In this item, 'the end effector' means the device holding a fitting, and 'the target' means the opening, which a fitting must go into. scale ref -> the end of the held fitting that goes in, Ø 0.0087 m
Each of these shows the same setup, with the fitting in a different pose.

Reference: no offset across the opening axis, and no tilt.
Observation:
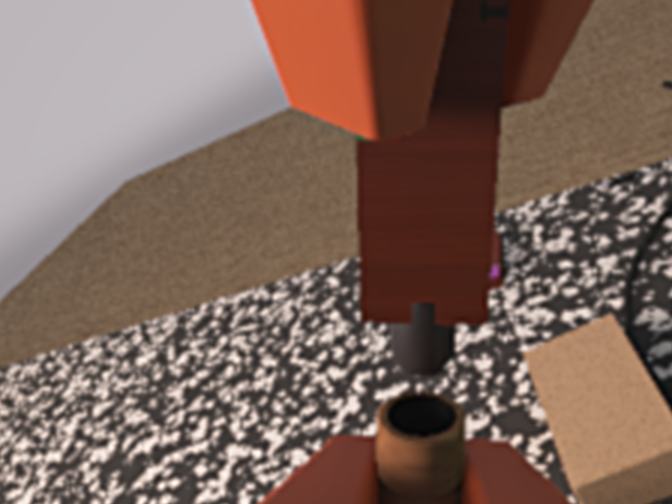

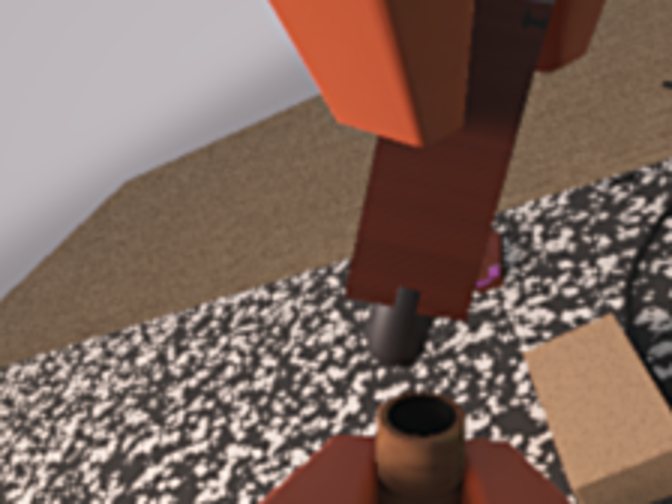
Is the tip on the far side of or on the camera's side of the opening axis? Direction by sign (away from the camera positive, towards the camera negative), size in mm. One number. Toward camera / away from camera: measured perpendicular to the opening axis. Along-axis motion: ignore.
1

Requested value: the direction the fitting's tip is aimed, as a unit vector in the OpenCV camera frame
[-0.22, 0.93, 0.31]

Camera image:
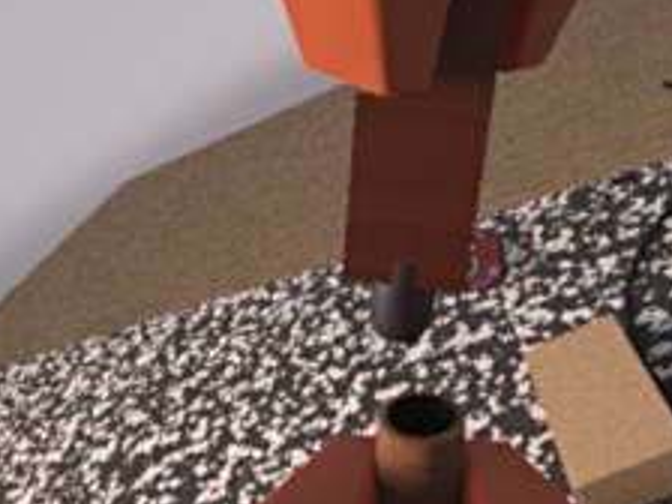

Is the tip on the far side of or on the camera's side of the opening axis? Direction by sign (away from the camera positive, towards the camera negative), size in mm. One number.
2

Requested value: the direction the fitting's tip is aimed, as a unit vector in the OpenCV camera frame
[-0.10, 0.94, 0.33]

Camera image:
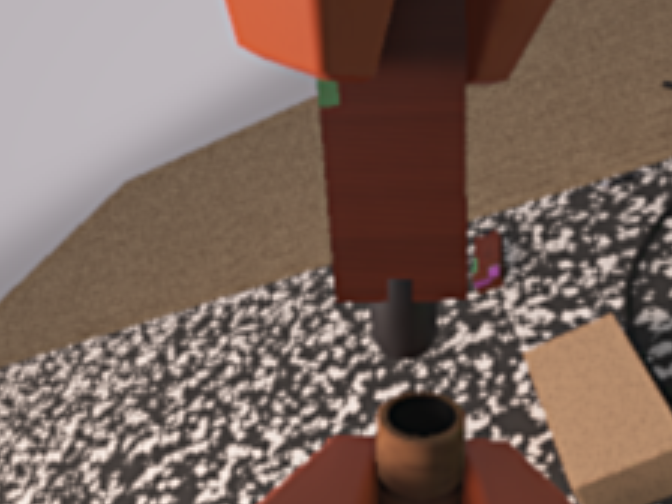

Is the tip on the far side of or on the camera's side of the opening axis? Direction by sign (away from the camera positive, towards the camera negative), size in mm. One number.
-3

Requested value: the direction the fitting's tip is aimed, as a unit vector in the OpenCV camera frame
[0.04, 0.93, 0.36]

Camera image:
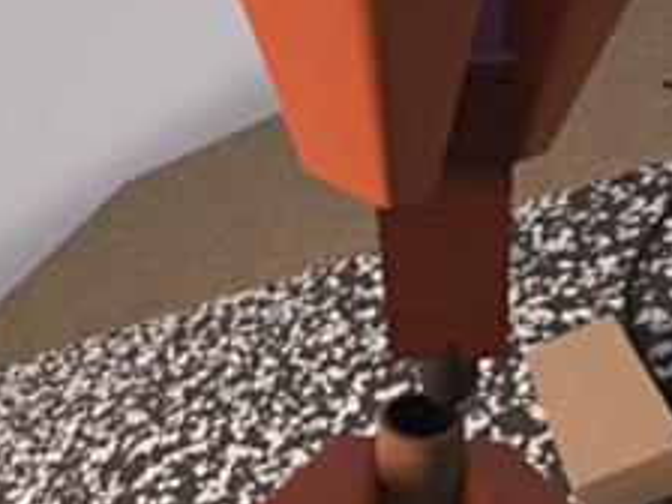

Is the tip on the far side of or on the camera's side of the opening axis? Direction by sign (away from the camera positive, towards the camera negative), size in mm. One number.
4

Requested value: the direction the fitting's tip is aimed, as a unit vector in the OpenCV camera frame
[0.06, 0.87, 0.49]

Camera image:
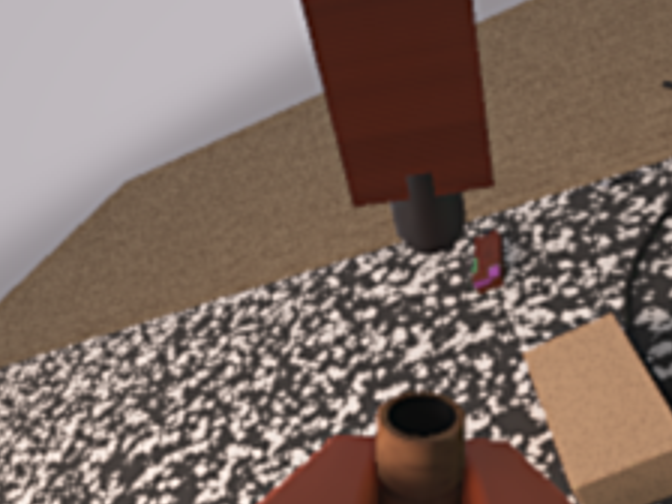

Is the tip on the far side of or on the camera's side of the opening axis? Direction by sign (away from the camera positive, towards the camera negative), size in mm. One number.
-1

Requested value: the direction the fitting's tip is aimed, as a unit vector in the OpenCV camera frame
[0.18, 0.79, 0.58]
